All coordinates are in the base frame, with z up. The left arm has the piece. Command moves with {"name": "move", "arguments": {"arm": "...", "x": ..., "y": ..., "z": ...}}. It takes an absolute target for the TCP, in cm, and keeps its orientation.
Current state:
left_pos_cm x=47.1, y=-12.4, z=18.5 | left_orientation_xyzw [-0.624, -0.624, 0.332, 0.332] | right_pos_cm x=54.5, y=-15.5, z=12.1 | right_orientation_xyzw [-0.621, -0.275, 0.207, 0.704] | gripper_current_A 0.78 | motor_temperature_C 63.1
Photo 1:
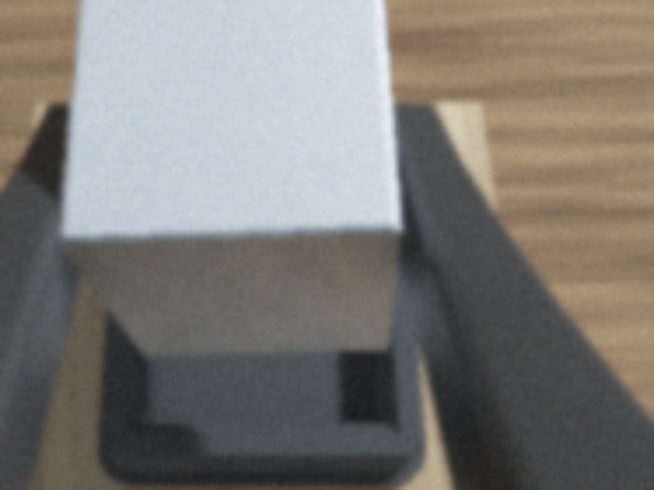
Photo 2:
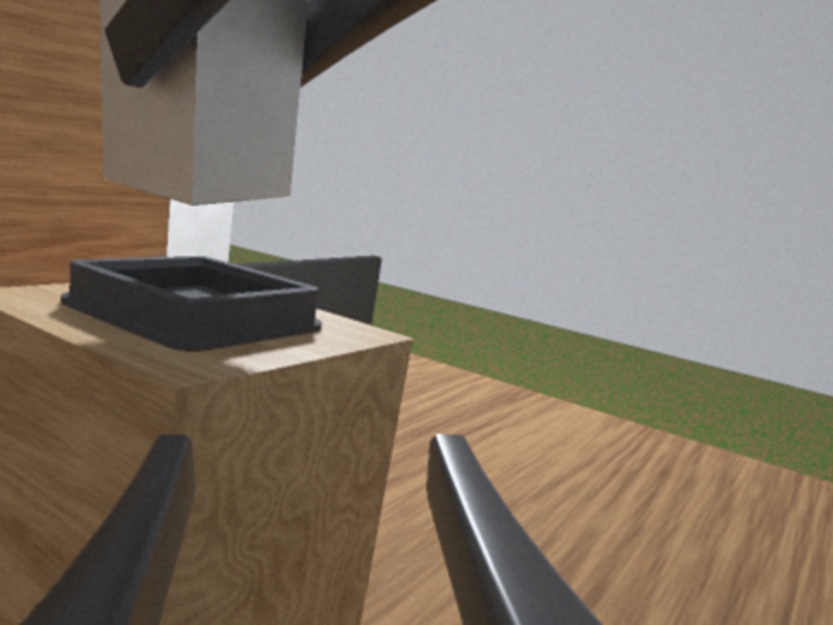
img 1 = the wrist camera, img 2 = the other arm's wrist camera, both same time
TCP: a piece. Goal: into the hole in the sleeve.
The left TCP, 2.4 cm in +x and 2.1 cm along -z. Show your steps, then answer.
Now at x=47.1, y=-12.4, z=18.5
Move by x=2.4, y=0.0, z=-2.1
x: 47.1 + 2.4 = 49.5
y: -12.4 + 0.0 = -12.4
z: 18.5 - 2.1 = 16.4
=> {"name": "move", "arguments": {"arm": "left", "x": 49.5, "y": -12.4, "z": 16.4}}
